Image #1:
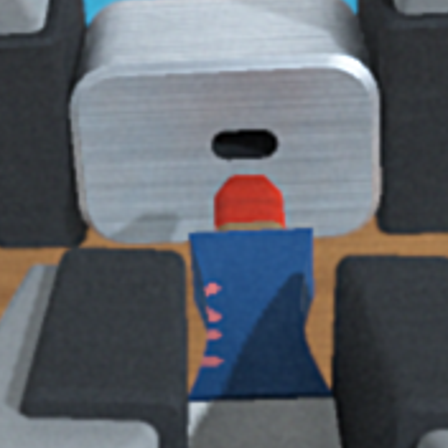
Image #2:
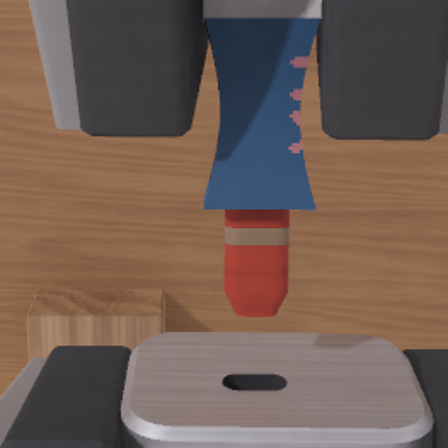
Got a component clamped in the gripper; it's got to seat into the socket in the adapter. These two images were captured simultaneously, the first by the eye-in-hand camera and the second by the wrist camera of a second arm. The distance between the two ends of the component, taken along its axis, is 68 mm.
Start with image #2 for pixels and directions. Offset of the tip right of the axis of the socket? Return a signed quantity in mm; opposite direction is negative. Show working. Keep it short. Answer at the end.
Tip at (255, 313), socket at (254, 382)
Gap along the axis ≈ 6.7 mm
Pushed straight in, it lands at (254, 382)
Its miss has a component of 0.6 px left
Scale that way ≈ 11.21 px/mm
Offset = 0.6 / 11.21 = 0.1 mm
Final answer: -0.1
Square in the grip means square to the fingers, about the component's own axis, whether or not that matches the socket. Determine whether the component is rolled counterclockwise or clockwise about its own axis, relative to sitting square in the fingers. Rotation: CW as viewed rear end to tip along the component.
Counterclockwise
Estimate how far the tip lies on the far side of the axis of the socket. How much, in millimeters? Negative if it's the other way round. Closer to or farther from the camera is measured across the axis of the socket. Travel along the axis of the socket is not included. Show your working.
Image #2: tip at (255, 313), socket at (254, 382)
Image #1: tip at (247, 182), socket at (244, 144)
Let g be the gap along the axis, d the offset away from image #2's camera, and s the offset to the right in image #2
s ≈ -0.1 mm
In image #2 it looks 5.8 mm out along the axis: 0.86 g + 0.51 d = 5.8
In image #1 it looks 3.1 mm out along the axis: 0.47 g + 0.88 d - 0.06 s = 3.1
Solving: g = 6.8 mm, d = -0.1 mm
Final answer: -0.1
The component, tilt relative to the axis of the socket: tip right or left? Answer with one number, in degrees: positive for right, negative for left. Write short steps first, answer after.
Tip at (255, 313)
20 mm back along its center line: (259, 82)
If it were straight, that would be at (262, 87)
The difference has a component of 3.4 px left
At about 12.19 px/mm, that's 3.4 / 12.19 = 0.3 mm
Its rear end leans asin(0.3 / 20) = 1° that way, so its tip points right
Final answer: 1
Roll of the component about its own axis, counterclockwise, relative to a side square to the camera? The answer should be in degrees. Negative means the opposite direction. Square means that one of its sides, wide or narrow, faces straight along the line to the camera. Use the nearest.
3
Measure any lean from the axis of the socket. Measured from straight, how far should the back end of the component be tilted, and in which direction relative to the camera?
11°, toward the camera
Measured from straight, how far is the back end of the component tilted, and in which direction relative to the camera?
11°, away from the camera
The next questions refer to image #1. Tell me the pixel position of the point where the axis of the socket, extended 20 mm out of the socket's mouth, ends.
(251, 273)
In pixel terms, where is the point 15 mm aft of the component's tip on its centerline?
(255, 317)
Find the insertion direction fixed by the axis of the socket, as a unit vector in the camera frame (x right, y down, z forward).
[0.05, -0.36, 0.93]
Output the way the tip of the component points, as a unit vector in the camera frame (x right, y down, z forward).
[0.03, -0.53, 0.85]
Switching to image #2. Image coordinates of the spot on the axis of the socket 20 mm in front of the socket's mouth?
(260, 167)
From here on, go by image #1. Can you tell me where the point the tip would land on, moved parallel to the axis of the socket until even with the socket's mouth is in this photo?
(245, 144)
